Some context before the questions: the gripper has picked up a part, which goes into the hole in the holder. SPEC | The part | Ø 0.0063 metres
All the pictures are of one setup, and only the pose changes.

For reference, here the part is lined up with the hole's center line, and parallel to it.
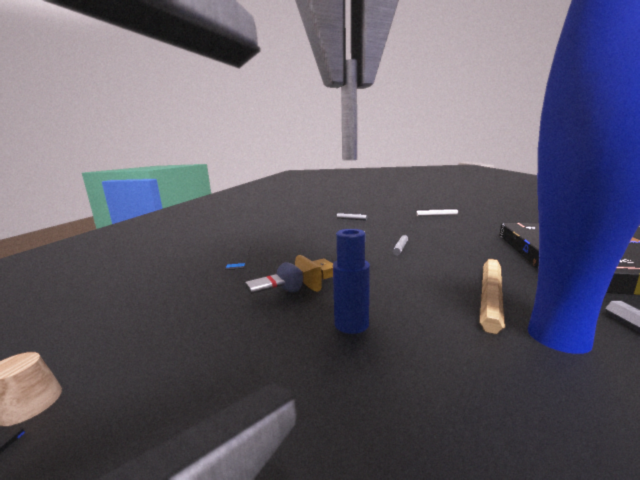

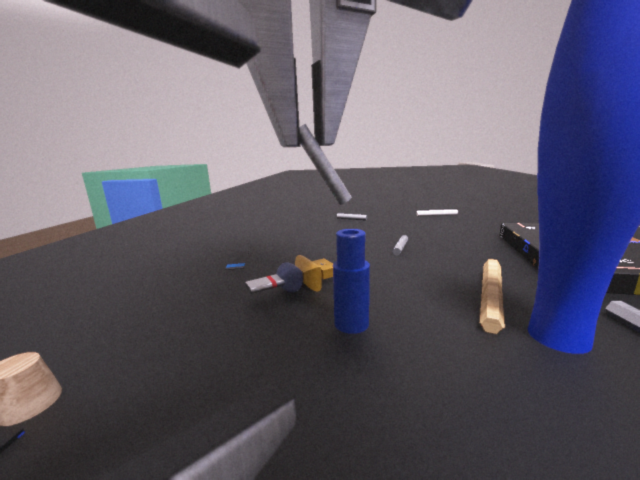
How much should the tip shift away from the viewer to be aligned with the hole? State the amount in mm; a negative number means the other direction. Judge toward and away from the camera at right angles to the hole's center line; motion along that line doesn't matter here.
-3
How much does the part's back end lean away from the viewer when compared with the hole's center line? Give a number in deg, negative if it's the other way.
-4
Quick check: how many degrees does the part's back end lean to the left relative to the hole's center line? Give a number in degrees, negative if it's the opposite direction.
31
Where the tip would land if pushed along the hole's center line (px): (346, 230)

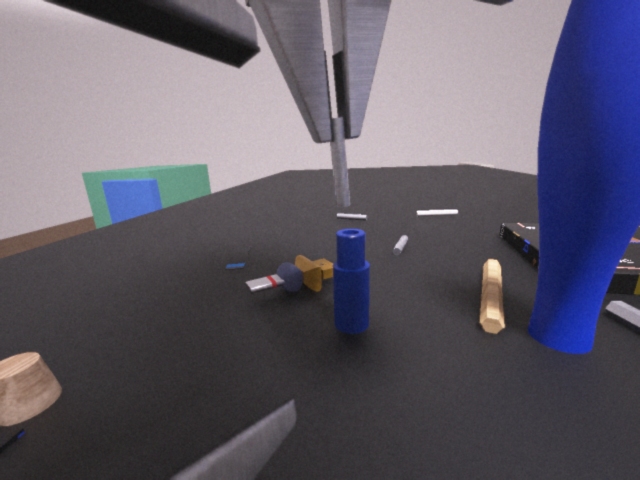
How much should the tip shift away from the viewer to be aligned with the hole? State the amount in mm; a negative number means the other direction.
-3
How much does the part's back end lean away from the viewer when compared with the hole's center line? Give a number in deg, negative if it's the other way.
-4
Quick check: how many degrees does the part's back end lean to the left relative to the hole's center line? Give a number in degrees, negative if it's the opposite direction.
4
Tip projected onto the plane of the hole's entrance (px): (343, 230)

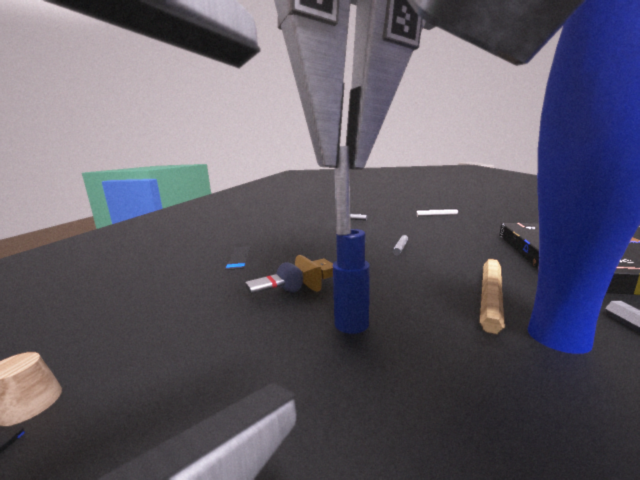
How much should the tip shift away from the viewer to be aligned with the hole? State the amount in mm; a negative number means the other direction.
3
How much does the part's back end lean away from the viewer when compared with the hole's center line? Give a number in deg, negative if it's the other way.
5
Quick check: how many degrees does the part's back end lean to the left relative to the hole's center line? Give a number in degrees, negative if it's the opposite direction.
1
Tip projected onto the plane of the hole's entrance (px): (343, 234)

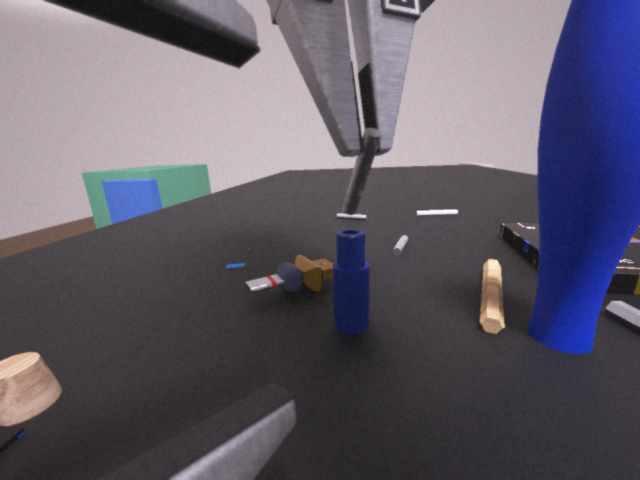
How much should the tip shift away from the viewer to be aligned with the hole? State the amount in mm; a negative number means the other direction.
0
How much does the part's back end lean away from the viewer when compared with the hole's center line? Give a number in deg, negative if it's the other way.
-29
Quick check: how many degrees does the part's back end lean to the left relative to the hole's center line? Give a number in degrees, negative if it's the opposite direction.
-14
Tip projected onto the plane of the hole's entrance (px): (349, 232)

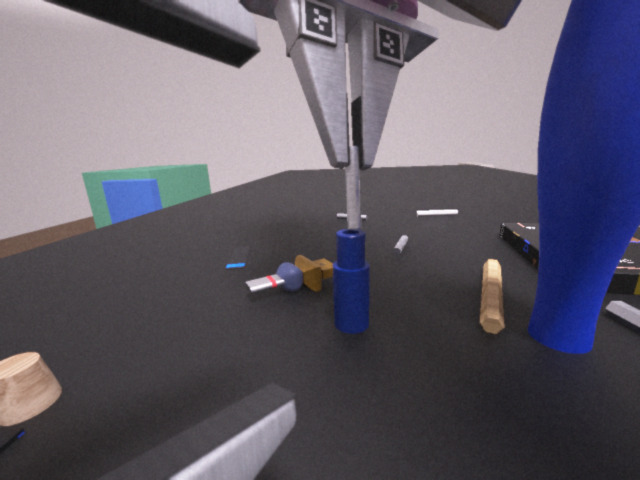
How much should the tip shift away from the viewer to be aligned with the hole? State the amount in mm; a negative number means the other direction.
-1
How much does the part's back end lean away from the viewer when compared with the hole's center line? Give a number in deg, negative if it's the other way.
18
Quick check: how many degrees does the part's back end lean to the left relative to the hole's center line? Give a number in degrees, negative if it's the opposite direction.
2
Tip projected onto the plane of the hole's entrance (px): (354, 231)

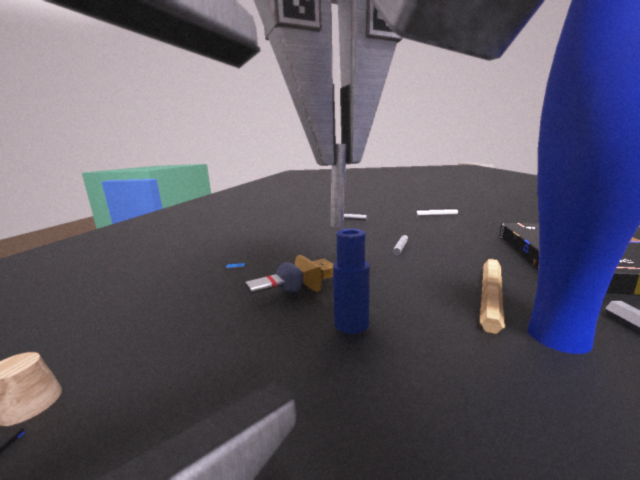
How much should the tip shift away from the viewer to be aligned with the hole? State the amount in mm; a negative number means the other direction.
-7
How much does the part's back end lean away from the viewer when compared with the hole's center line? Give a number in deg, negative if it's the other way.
2
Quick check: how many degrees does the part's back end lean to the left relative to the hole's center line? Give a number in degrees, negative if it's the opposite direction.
-3
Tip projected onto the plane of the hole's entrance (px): (336, 228)

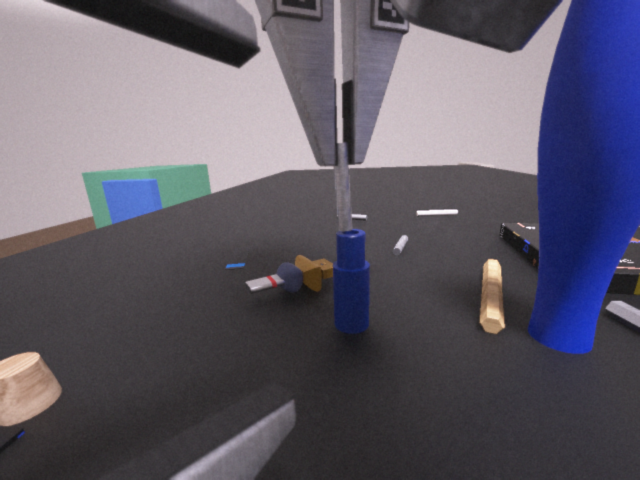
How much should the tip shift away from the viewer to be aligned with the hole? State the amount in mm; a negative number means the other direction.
1
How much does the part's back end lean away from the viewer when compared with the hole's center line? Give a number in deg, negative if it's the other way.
2
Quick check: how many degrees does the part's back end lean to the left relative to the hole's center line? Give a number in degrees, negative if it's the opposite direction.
3
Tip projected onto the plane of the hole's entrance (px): (345, 233)
